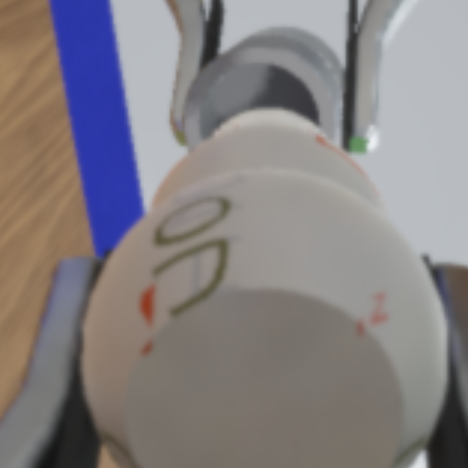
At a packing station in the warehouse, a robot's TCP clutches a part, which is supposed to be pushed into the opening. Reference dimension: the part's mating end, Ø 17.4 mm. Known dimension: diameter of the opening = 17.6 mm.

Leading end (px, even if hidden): (268, 178)
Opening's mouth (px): (258, 123)
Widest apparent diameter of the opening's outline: 122 px
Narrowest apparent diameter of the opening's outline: 118 px
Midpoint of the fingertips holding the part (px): (266, 283)
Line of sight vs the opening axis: 12 degrees

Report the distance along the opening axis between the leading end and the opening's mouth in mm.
Hard to tell when looking along the axis: roughly 15 to 32 mm. A side view would help.
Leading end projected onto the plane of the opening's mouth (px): (288, 139)

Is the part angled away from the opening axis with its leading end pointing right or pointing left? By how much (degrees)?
Left, 6 degrees

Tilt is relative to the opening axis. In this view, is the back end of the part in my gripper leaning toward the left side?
No

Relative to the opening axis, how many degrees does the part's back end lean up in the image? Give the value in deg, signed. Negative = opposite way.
-1

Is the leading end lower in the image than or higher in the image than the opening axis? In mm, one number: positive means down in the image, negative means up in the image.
+2.3
